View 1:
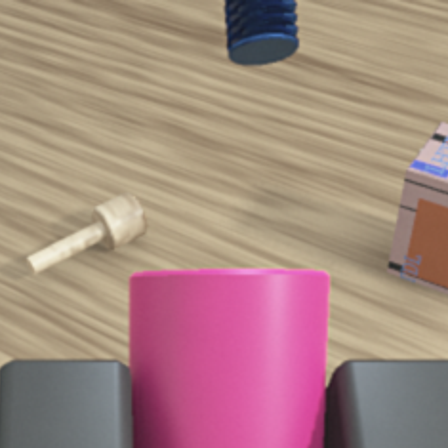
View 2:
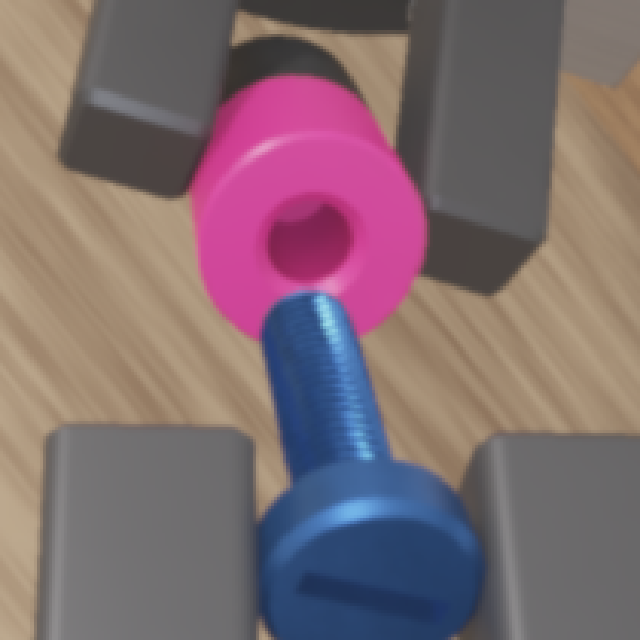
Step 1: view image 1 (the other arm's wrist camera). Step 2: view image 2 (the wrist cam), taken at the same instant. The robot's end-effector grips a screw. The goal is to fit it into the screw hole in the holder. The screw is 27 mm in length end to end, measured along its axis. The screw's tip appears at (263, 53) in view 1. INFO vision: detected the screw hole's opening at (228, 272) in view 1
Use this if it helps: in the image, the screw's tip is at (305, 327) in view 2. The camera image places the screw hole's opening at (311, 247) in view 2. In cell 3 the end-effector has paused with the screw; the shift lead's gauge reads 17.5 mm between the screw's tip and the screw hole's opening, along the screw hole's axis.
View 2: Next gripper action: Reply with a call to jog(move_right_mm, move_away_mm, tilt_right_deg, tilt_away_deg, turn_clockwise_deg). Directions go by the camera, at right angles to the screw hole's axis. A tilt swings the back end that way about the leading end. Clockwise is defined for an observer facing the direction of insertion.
jog(1.9, 1.5, 1, -8, 0)

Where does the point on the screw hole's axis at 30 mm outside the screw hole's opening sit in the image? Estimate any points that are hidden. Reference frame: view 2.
(368, 423)

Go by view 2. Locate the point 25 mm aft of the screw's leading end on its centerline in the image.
(368, 578)

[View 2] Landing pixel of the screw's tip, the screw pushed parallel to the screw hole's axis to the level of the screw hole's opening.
(280, 237)

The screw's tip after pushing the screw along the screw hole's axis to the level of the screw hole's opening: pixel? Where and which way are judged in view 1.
(257, 272)

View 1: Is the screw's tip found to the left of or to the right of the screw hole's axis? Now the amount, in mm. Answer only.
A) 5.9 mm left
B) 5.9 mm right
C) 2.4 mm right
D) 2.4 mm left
C

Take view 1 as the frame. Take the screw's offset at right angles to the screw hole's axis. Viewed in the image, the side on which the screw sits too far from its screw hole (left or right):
Right
